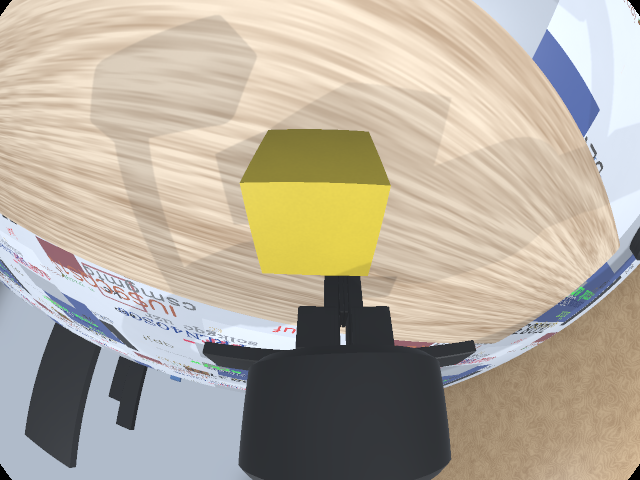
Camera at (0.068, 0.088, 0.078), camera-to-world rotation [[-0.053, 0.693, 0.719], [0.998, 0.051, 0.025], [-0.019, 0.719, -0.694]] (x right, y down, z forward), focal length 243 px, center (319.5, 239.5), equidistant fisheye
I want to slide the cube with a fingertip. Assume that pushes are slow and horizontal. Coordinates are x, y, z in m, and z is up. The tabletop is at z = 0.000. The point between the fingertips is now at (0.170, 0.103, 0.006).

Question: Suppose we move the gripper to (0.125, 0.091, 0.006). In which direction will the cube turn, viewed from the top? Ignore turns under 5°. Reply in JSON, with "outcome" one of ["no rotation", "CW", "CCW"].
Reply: {"outcome": "no rotation"}

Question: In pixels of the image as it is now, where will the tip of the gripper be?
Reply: (323, 207)

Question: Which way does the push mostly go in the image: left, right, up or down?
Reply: up

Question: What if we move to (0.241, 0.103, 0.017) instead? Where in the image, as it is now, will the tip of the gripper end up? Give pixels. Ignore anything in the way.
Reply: (329, 344)

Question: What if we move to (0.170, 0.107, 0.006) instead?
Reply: (348, 276)

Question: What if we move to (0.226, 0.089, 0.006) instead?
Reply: (311, 321)
